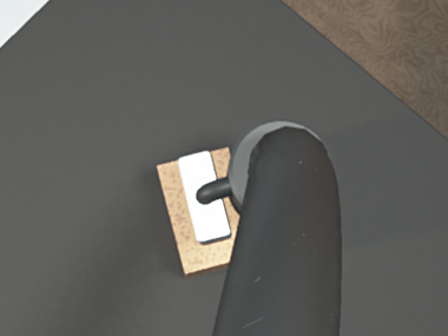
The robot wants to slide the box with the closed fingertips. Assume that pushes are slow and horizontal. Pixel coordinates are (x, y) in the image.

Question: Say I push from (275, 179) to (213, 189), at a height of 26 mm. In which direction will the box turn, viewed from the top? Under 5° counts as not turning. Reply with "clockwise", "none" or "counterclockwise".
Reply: counterclockwise

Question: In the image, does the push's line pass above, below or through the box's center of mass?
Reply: Above it

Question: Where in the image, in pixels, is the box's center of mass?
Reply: (206, 216)

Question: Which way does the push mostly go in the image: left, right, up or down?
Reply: left
